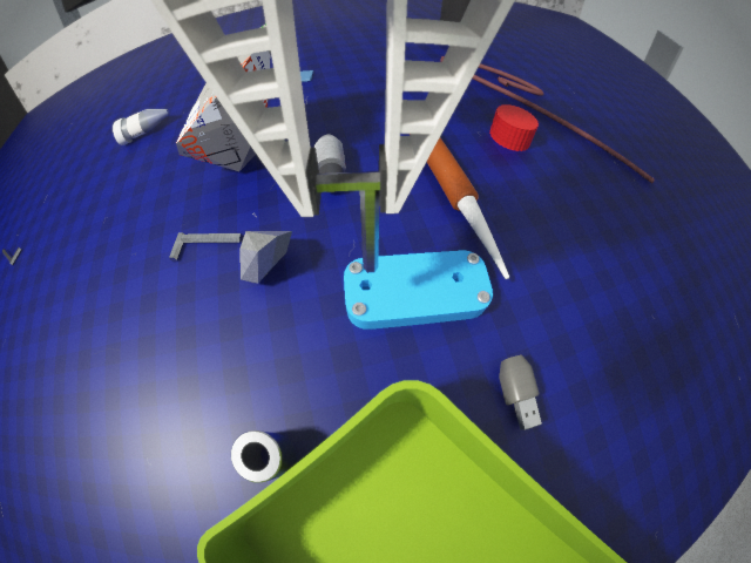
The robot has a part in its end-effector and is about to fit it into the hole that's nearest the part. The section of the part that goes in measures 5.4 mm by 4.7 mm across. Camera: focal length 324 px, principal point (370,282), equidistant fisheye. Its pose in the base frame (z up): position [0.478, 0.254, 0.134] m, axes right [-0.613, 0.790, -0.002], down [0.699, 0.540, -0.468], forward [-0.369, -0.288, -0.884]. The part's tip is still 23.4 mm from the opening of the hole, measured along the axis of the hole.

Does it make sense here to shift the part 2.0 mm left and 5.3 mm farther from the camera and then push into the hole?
No. Swing the part's rear end 5.3° closer to the camera, pivoting on its tip. Twist it 3.4° counterclockwise, as seen from its rear end. Then make that move, and push it straight in.
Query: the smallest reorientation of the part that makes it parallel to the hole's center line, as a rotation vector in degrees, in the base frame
[-3, 4, 0]
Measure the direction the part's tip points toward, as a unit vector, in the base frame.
[0.07, 0.06, -1.00]
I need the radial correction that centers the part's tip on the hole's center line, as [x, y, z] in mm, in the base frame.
[-2.8, -4.9, 0.0]
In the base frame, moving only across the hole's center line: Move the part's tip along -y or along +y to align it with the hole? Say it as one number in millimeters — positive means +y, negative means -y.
-4.9
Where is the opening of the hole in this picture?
(365,285)
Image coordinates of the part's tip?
(370,268)
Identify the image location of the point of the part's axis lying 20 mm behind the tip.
(370,230)
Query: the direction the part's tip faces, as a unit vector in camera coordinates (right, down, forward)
[0.01, 0.55, 0.84]
